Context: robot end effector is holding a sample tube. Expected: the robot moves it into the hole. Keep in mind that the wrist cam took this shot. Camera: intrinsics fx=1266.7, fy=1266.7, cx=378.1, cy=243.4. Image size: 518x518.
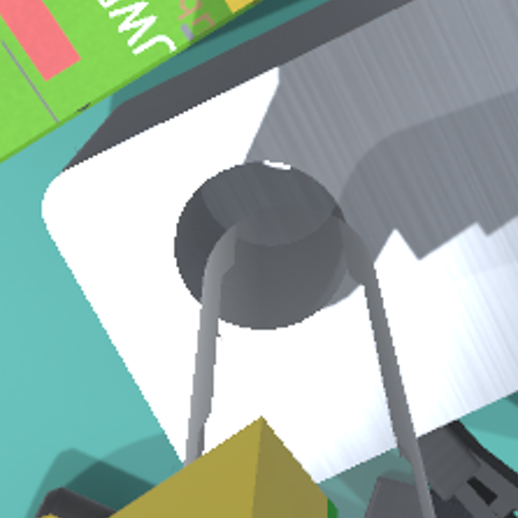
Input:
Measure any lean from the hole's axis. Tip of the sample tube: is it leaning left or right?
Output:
Left.
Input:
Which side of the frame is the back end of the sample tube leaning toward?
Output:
Right
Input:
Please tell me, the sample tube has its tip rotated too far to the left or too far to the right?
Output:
Too far to the left.
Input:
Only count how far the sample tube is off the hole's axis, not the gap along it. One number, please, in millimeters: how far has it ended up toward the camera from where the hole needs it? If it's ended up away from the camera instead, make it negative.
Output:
-1.7 mm
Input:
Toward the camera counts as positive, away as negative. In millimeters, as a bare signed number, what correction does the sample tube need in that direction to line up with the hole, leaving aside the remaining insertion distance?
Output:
1.7
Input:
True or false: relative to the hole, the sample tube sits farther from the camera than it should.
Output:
True
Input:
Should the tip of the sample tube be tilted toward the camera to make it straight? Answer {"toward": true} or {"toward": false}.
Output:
{"toward": false}
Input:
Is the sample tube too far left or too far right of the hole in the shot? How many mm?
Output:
Right, 4.5 mm
